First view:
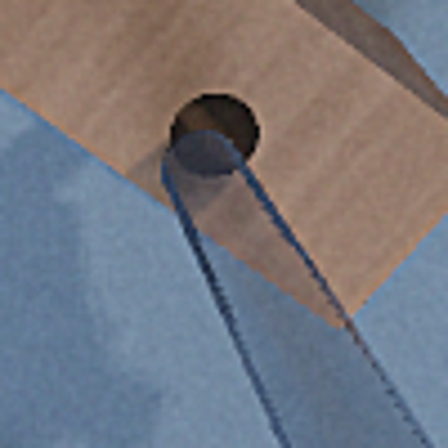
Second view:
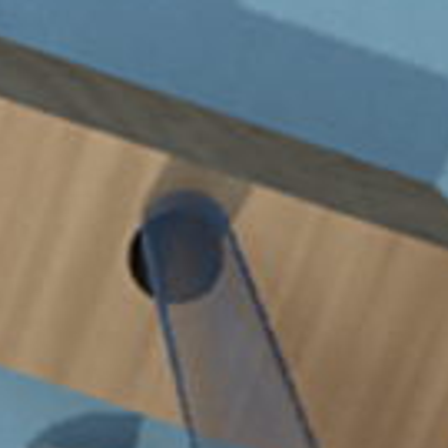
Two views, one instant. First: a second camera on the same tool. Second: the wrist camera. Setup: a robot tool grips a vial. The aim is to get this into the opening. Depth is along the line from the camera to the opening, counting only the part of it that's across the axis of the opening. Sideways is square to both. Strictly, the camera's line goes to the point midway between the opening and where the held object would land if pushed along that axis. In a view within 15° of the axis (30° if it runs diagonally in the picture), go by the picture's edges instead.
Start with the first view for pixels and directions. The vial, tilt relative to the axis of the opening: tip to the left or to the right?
Left

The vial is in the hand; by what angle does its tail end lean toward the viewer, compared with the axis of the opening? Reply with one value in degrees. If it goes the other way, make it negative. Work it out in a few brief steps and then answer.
Tip at (200, 168)
50 mm back along its center line: (301, 349)
If it were straight, that would be at (277, 413)
The difference has a component of 50.4 px toward the viewer
At about 9.56 px/mm, that's 50.4 / 9.56 = 5.3 mm
Its tail end leans asin(5.3 / 50) = 6° that way, so its tip points away from the viewer
=> 6

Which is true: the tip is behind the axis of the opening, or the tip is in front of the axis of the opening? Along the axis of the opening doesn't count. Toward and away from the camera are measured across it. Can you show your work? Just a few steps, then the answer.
The first view: tip at (200, 168), opening at (214, 135)
The second view: tip at (184, 228), opening at (175, 257)
Let g be the gap along the axis, d the offset away from the first view's camera, and s the offset to the right in the first view
s ≈ -3.1 mm
In the first view it looks 3.4 mm out along the axis: 0.44 g + 0.9 d + 0.02 s = 3.4
In the second view it looks -2.9 mm out along the axis: 0.34 g - 0.91 d + 0.25 s = -2.9
Solving: g = 1.8 mm, d = 3.0 mm
=> Behind
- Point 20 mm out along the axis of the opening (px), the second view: (199, 317)
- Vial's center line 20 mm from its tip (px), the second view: (209, 308)
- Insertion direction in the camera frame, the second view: [0.05, -0.16, 0.99]
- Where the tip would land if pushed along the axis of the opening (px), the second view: (182, 224)
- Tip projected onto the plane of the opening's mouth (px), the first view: (198, 161)
